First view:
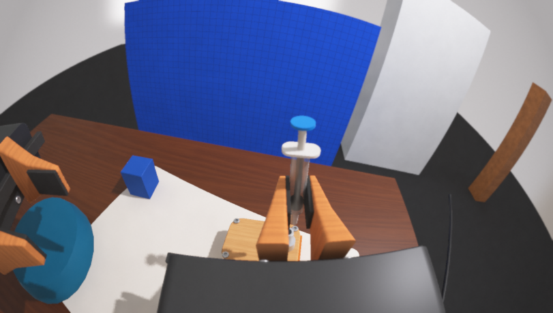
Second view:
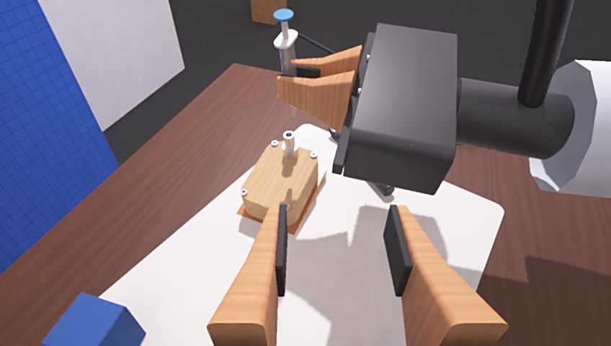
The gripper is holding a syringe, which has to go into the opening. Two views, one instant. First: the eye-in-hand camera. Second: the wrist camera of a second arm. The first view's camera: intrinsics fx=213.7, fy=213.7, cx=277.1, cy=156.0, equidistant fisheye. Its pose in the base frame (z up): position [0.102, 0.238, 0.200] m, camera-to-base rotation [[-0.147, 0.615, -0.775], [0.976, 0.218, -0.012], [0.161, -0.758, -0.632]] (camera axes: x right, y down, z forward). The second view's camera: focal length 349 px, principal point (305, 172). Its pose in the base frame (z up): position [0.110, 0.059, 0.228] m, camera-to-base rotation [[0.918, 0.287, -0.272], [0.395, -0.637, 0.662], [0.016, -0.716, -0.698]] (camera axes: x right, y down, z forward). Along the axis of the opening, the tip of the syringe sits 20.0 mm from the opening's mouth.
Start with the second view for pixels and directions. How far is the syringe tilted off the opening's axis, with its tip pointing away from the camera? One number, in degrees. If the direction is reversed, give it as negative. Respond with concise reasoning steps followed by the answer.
If it were straight, the syringe would be seen about 47° from end-on
It's seen about 47° from end-on
Its back end leans 47 - 47 = 0°
Answer: 0
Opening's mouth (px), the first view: (288, 231)
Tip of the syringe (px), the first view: (294, 222)
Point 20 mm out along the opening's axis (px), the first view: (289, 217)
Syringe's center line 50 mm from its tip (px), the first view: (299, 168)
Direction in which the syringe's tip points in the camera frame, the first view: [0.00, 0.78, 0.62]
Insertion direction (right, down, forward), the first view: [0.00, 0.78, 0.62]
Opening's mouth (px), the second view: (288, 134)
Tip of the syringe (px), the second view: (293, 114)
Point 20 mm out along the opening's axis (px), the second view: (286, 116)
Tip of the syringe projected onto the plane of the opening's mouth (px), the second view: (295, 132)
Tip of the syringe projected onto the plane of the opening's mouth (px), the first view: (292, 236)
